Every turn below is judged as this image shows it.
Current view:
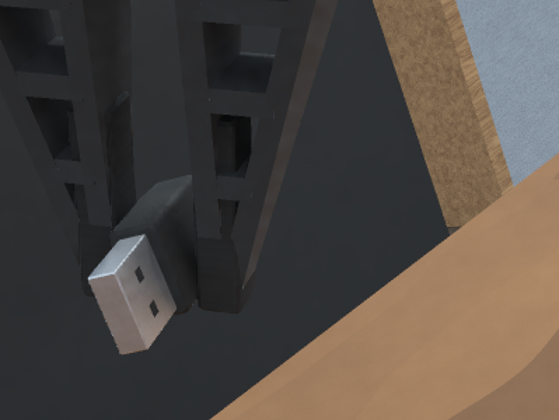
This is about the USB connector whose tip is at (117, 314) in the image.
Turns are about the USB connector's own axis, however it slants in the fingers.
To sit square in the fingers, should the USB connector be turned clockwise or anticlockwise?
clockwise
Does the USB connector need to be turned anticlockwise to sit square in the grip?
no
